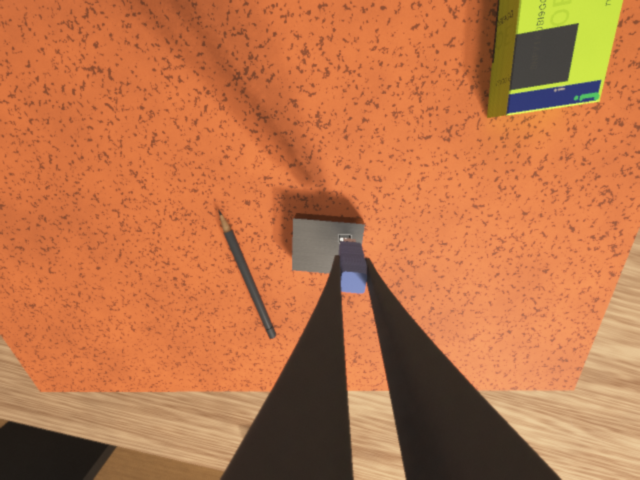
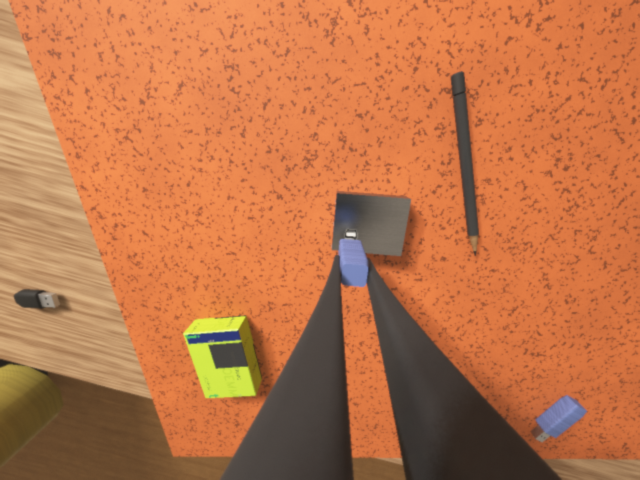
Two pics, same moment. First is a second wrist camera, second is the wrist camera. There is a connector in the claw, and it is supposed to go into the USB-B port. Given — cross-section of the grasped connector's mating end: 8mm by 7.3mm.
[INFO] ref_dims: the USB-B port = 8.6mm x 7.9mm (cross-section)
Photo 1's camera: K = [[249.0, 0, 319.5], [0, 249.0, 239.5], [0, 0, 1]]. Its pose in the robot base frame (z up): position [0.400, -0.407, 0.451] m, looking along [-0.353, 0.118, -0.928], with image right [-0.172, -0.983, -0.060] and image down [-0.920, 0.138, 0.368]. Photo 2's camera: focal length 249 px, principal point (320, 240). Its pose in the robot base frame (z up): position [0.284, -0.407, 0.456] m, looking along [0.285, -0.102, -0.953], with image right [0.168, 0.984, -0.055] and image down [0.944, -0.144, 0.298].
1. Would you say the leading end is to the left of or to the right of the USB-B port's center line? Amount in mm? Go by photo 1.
2.5 mm right
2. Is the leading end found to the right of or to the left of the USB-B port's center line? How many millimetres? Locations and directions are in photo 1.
2.5 mm right
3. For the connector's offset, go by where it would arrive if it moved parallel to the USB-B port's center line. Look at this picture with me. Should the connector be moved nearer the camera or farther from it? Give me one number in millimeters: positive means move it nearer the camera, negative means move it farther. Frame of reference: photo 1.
-2.0 mm
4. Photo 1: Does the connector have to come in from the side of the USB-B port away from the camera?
No
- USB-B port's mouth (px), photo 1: (344, 239)
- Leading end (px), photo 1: (348, 243)
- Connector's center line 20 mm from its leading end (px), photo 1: (350, 256)
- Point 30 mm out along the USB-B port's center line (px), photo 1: (346, 258)
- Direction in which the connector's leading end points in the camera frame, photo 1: [0.06, -0.37, 0.93]
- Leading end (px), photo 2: (348, 243)
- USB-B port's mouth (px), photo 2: (351, 234)
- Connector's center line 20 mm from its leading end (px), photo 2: (350, 253)
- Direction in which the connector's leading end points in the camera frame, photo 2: [0.06, -0.30, 0.95]
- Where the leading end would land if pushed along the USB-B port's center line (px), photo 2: (347, 237)
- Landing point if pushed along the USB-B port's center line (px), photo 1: (347, 237)
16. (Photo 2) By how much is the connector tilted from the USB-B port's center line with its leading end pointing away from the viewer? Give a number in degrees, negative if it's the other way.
0
